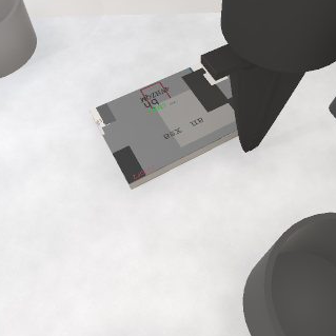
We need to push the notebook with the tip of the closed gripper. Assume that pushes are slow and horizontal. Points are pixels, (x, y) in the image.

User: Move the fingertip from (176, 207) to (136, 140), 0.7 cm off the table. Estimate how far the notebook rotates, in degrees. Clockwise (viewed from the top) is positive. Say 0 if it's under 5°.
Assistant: 22

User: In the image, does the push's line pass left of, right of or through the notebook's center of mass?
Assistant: Left of it

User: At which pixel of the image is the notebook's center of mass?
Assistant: (176, 117)
